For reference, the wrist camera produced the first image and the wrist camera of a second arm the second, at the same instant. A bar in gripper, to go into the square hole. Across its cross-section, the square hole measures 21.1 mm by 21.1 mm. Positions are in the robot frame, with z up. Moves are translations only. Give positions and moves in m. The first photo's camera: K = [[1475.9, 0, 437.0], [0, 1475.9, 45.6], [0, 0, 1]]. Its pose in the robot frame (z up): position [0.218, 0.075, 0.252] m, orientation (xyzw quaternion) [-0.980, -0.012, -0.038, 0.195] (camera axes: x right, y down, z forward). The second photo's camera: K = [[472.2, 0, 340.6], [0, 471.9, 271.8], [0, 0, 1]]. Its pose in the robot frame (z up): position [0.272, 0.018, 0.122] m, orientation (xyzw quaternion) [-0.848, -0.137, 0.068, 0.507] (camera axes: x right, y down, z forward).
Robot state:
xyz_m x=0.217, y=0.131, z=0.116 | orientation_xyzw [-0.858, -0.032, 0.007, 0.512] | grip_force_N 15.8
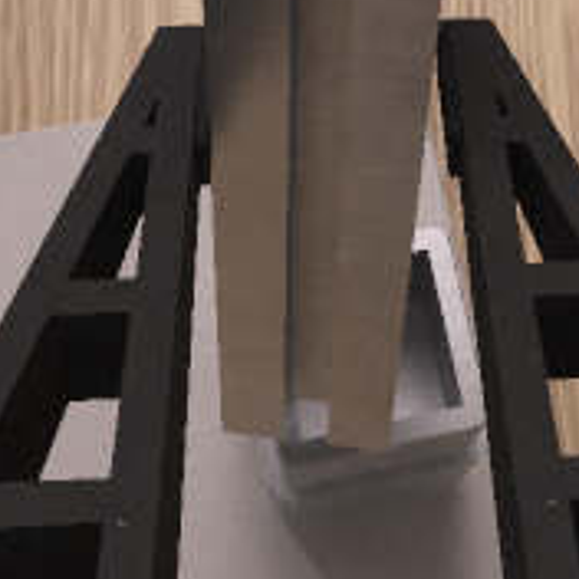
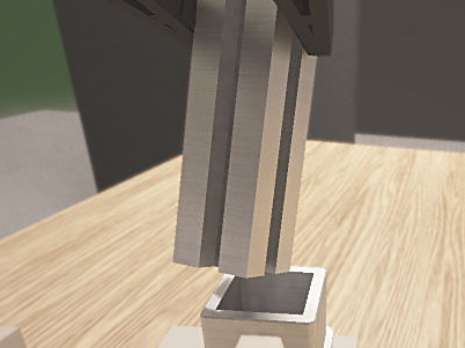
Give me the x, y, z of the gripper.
x=0.217, y=0.131, z=0.116
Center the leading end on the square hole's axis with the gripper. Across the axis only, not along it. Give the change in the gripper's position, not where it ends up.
x=0.006, y=0.005, z=0.000
